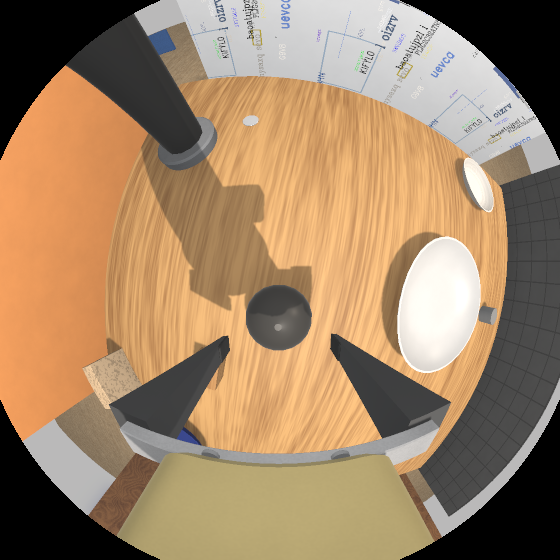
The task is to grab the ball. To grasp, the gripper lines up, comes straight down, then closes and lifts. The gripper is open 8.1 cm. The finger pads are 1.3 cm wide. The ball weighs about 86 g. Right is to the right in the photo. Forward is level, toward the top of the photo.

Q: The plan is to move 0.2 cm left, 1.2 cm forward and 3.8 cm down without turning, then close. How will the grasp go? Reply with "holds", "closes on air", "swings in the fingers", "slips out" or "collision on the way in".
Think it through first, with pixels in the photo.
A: Open fingertips: (237, 317) and (320, 315)
Their height above the table: 3.6 cm
Way in: clear.
The fingers overlap it by 2.8 cm from their tips.
Width at the pads: 6.3 cm
Once gripped, the pads press on it about 10° from head-on.
Weight: about 86 g
Center of mass: (278, 317), 0.2 cm horizontally from the middle of where it's gripped
The pads can hold that.
Answer: holds
